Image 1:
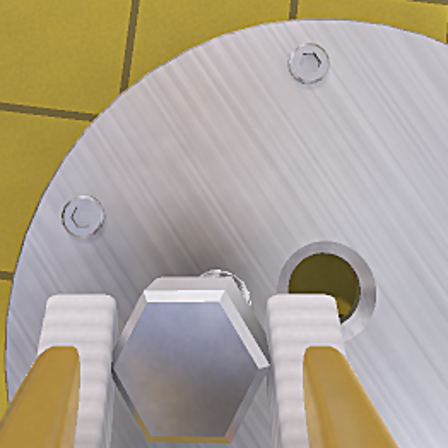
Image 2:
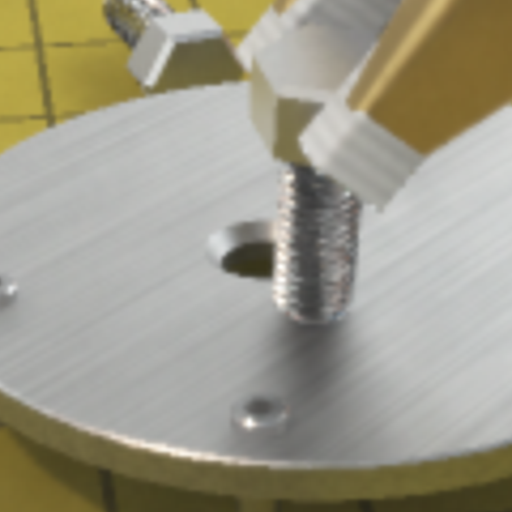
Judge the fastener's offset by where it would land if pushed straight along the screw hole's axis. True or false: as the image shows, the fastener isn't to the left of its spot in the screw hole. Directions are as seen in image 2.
True

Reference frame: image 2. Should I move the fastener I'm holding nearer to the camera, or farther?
I should move it farther.

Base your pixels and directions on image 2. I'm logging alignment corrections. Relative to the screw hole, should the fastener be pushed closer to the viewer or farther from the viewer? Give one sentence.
It should be pushed farther from the viewer.

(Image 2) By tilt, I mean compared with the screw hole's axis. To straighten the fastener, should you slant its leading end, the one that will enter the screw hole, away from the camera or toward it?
toward

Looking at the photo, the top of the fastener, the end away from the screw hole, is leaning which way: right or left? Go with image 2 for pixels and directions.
right

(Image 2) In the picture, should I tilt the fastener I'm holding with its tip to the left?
No

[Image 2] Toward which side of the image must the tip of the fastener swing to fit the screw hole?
Right
